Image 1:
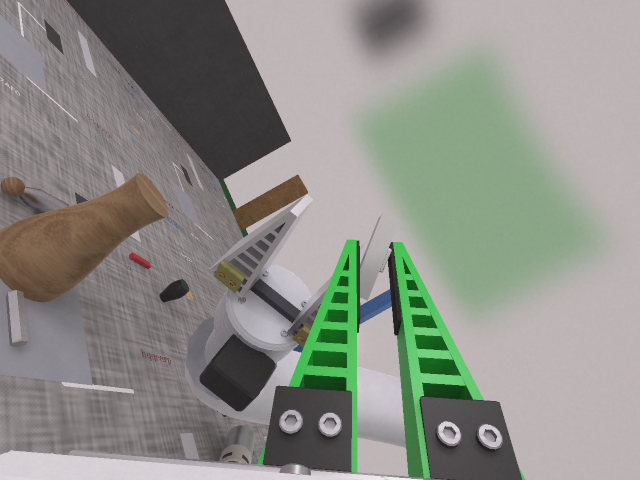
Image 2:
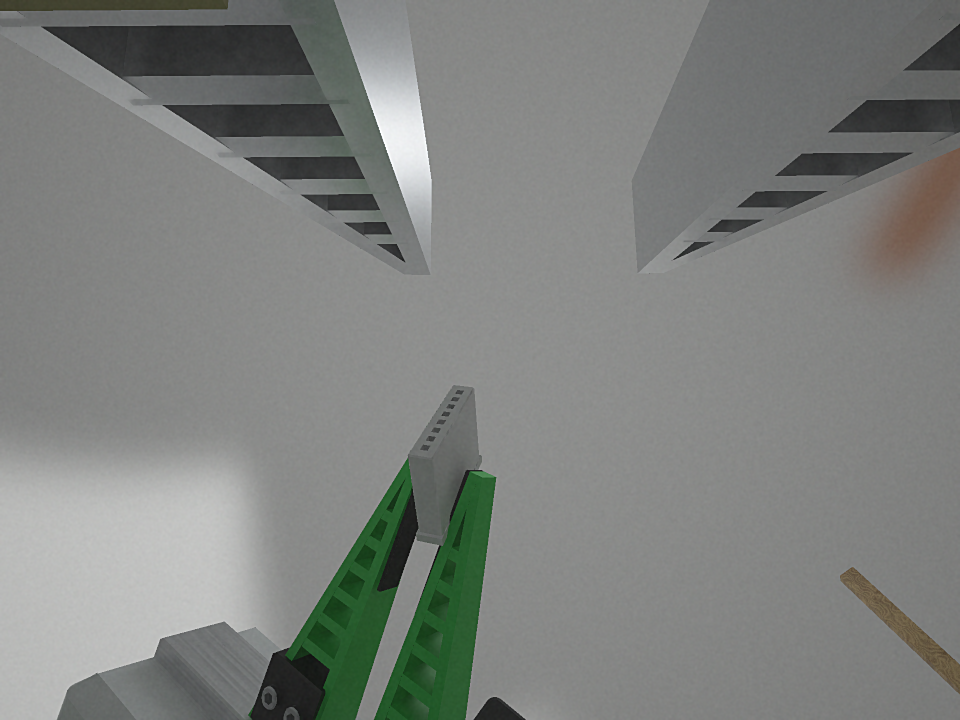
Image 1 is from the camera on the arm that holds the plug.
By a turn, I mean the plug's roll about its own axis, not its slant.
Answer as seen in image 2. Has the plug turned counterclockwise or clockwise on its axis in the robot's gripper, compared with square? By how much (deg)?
18° counterclockwise

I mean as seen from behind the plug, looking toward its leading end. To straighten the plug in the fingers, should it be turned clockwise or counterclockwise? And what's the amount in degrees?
18° counterclockwise

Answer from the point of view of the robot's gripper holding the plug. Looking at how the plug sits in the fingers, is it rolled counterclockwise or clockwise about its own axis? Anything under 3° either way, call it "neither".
Clockwise

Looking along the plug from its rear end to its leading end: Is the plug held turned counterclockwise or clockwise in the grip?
Clockwise
